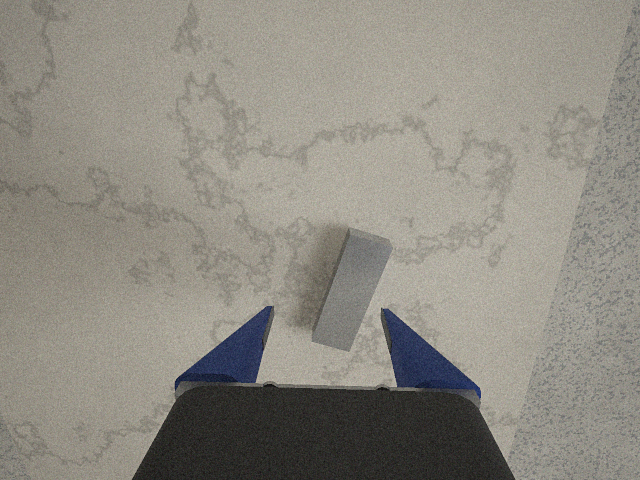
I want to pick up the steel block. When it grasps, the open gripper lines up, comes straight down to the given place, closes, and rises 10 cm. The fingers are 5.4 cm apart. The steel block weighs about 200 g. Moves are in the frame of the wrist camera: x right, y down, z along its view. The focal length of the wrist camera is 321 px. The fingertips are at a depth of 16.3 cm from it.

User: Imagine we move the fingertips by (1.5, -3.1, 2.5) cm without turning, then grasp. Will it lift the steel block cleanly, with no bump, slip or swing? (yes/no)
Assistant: yes
